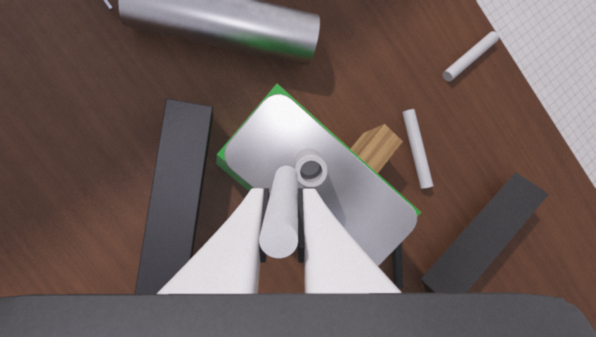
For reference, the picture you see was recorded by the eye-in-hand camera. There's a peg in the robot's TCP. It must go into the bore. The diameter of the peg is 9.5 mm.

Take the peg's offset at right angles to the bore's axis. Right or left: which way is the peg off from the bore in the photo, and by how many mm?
Left, 10.8 mm
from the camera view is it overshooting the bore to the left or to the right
to the left
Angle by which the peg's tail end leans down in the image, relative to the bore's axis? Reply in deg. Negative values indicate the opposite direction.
3
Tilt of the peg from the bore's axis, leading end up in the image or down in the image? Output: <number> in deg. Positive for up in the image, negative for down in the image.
3
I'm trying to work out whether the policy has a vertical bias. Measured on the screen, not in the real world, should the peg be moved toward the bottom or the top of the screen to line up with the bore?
Top
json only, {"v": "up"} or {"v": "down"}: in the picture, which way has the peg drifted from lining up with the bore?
{"v": "down"}
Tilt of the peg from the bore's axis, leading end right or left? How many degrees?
right, 1°
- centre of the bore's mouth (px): (311, 171)
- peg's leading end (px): (286, 176)
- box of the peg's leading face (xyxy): [275, 165, 297, 187]
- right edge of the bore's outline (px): (322, 171)
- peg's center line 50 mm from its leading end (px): (280, 222)
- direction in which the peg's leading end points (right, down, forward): [0.00, -0.23, 0.97]
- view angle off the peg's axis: 15°
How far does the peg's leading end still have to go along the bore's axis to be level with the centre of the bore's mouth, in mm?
Hard to tell when looking along the axis: probably 0 to 11 mm. A side view would settle it.
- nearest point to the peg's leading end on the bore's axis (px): (312, 174)
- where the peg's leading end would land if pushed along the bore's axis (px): (286, 173)
